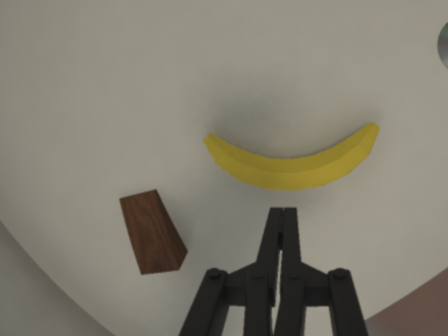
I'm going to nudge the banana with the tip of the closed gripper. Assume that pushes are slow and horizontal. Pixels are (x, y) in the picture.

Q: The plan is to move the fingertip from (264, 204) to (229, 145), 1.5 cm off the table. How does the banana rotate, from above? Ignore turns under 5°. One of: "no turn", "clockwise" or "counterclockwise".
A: clockwise
